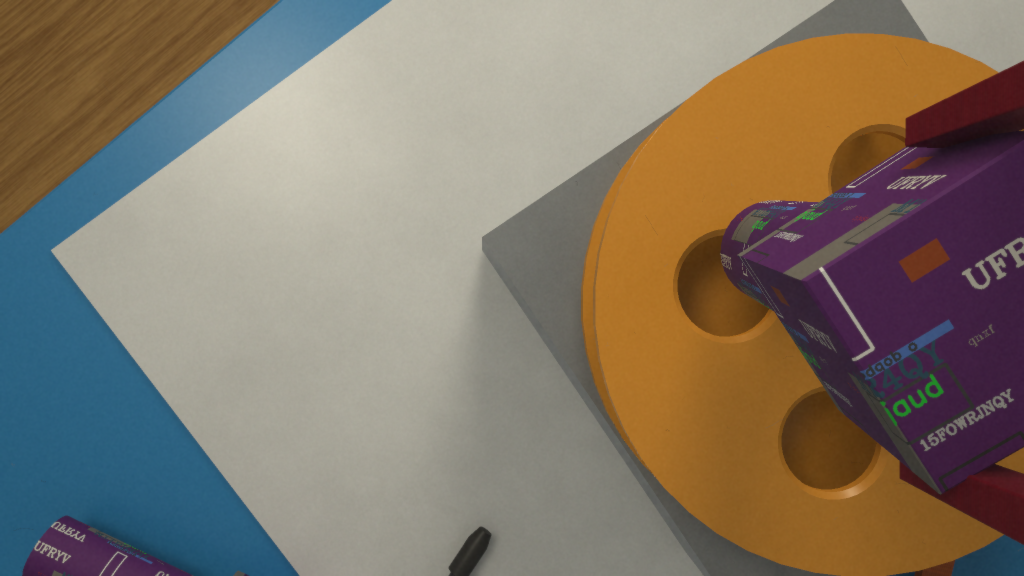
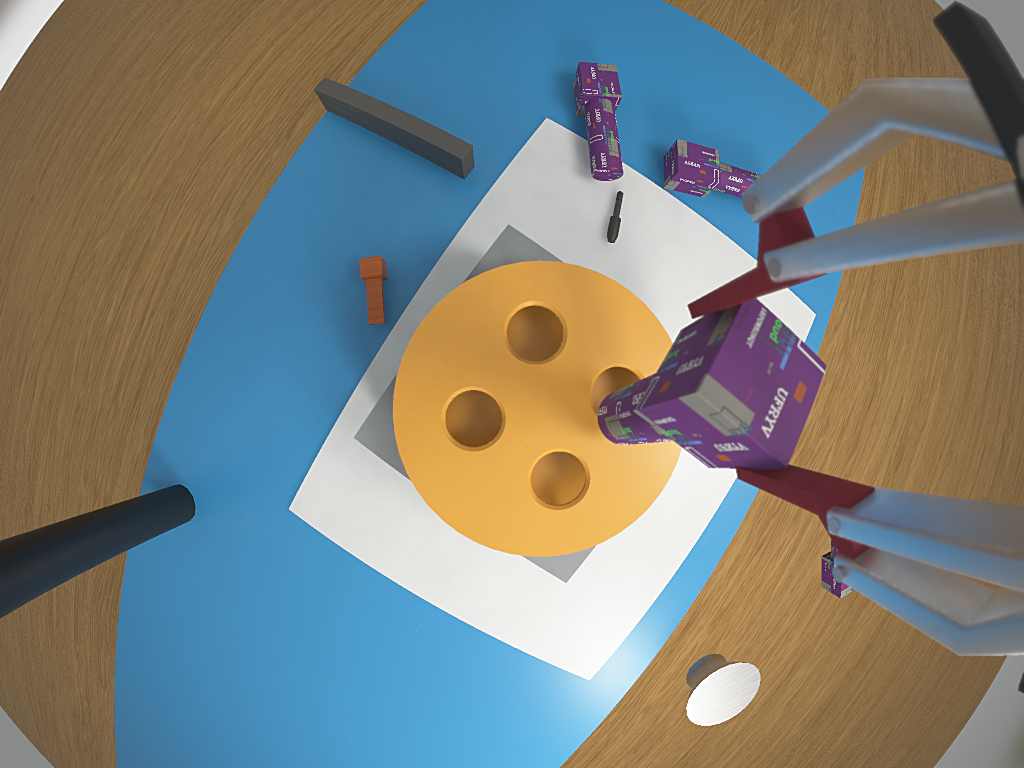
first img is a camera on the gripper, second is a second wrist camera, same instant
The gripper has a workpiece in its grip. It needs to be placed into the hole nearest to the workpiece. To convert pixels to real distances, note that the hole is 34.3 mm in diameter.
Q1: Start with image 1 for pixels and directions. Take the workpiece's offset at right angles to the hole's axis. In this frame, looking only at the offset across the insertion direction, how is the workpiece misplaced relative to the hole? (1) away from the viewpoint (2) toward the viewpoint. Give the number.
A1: 1
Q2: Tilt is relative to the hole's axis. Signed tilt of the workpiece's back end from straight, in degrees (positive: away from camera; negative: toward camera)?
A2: -7°
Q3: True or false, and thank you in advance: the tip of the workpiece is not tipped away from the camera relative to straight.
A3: False
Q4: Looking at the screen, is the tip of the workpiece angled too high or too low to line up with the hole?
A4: Too high
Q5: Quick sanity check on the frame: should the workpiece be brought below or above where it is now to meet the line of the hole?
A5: Below
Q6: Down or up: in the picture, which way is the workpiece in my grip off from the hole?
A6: up
